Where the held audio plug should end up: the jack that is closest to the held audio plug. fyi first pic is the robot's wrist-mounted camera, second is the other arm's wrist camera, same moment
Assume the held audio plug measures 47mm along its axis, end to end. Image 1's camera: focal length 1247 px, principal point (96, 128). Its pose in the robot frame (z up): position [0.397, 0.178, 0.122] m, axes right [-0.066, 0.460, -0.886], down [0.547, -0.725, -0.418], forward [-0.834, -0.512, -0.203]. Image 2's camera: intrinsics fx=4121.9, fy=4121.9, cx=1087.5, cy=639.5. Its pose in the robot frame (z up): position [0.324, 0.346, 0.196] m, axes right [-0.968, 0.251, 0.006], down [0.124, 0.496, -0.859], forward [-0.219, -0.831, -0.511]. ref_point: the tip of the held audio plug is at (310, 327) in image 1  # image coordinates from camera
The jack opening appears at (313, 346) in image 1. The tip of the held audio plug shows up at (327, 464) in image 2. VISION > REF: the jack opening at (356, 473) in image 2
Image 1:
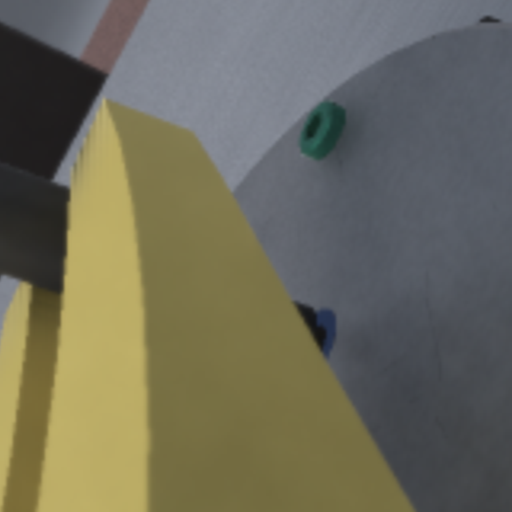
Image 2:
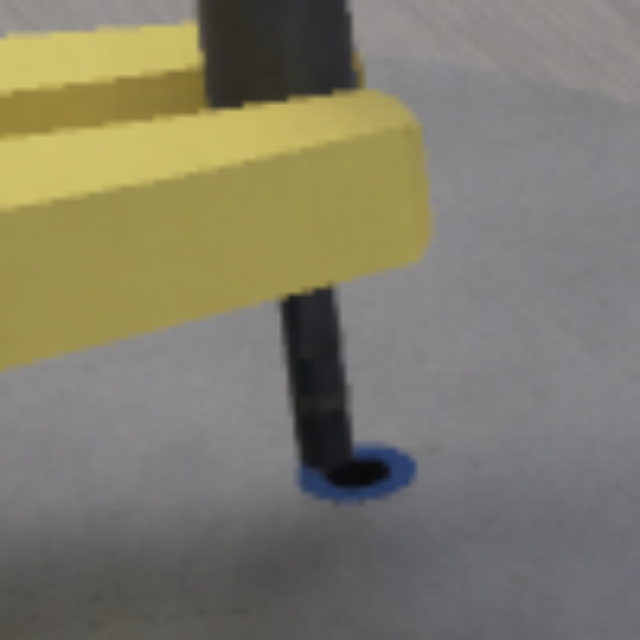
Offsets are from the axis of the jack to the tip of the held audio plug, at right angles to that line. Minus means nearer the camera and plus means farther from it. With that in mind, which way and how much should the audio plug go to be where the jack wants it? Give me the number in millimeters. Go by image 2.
+3.3 mm
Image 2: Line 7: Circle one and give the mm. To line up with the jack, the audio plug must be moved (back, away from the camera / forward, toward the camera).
Back, away from the camera, 3.3 mm
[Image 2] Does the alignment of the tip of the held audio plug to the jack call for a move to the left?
no
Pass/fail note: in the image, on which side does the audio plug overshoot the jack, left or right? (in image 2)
Left
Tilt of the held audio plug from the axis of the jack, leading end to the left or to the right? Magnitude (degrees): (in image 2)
right, 1°
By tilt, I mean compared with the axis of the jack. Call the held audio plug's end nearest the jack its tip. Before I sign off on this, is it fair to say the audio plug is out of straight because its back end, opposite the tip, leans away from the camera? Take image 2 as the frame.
Yes
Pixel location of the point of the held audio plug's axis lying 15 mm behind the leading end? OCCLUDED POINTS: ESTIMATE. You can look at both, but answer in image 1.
(156, 273)
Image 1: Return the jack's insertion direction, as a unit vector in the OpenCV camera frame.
[0.89, 0.42, 0.20]
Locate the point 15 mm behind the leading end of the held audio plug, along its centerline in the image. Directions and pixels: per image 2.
(300, 236)
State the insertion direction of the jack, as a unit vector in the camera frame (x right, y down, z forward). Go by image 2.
[-0.01, 0.86, 0.51]
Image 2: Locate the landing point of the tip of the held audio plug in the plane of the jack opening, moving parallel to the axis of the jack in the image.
(331, 500)
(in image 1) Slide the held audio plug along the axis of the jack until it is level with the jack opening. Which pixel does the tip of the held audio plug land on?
(334, 338)
